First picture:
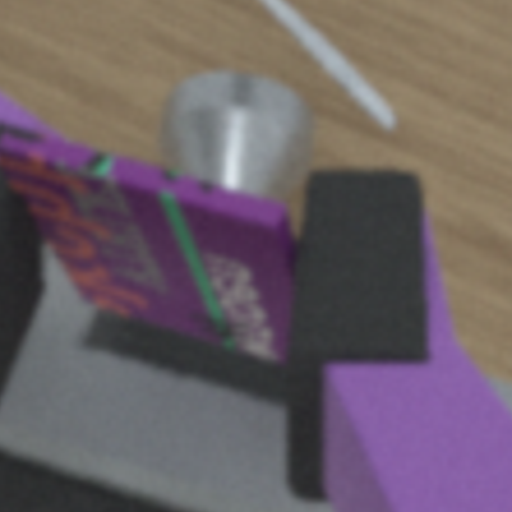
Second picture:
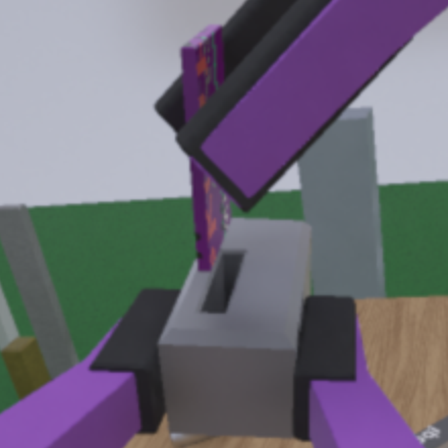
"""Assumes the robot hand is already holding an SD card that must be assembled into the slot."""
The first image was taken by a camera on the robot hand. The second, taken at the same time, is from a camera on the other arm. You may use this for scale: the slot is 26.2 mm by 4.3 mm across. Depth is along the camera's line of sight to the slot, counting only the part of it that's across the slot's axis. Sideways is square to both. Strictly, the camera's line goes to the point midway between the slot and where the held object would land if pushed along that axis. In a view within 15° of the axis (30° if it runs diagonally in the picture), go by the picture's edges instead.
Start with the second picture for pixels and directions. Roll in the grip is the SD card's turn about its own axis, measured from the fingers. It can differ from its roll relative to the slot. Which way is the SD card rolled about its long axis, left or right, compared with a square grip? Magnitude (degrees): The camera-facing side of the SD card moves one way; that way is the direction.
left, 18°
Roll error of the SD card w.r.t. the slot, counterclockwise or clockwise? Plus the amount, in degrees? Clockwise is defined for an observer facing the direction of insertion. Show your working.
Across its leading end, its midline runs from (209, 244) to (221, 244)
Matched to the slot, that would run from (209, 244) to (221, 244)
So it's rolled about 0°
So: 0°
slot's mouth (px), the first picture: (211, 360)
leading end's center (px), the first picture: (204, 328)
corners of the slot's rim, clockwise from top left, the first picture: (96, 303), (344, 379), (329, 420), (80, 342)
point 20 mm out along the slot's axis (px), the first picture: (172, 279)
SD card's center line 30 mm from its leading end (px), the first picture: (138, 183)
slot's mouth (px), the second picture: (223, 278)
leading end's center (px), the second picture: (215, 244)
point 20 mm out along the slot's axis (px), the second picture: (216, 163)
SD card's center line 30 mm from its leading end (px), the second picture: (203, 50)
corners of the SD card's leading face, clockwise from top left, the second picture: (220, 220), (231, 220), (210, 272), (197, 272)
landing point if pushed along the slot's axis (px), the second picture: (217, 278)
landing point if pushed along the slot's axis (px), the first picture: (215, 351)
